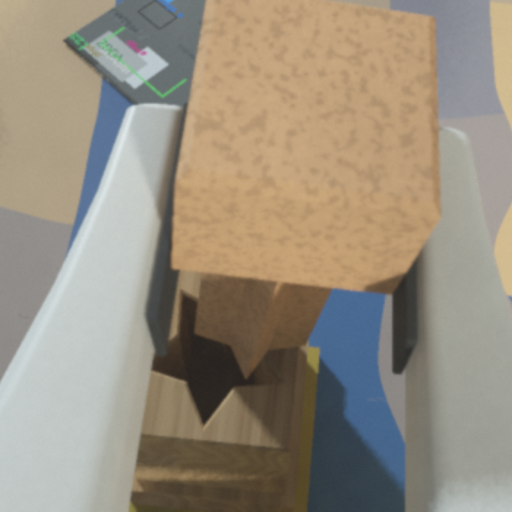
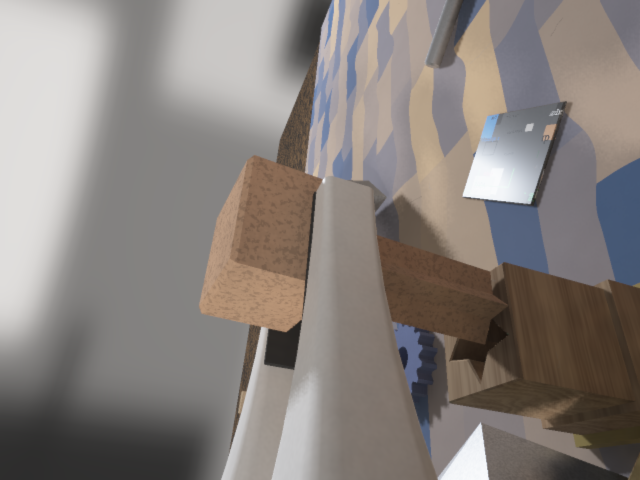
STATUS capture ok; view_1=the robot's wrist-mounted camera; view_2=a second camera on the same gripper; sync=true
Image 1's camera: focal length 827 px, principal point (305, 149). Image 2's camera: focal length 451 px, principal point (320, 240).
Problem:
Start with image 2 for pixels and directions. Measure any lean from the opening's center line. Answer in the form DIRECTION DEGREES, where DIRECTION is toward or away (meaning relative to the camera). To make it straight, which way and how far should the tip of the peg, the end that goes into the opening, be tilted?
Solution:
toward 5.7
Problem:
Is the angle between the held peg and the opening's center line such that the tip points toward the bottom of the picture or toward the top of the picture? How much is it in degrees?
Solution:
1.7° down
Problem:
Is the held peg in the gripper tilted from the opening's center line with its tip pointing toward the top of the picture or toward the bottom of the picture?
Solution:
down
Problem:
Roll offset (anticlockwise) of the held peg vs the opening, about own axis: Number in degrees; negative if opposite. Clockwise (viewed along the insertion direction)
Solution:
1.4
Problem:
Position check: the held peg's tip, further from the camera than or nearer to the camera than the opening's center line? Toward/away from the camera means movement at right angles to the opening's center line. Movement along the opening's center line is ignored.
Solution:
nearer
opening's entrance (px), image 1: (215, 351)
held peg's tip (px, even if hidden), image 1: (251, 324)
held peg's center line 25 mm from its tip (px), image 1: (268, 262)
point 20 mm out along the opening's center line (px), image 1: (209, 302)
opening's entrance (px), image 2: (474, 334)
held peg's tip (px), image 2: (482, 308)
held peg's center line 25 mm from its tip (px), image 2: (398, 285)
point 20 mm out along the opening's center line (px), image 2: (404, 319)
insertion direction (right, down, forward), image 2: [0.94, 0.24, 0.25]
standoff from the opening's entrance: 0.9 mm
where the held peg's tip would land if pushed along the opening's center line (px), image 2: (485, 309)
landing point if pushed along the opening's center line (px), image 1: (251, 326)
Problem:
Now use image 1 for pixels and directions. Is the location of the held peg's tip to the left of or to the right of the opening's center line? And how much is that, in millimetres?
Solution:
6.1 mm right
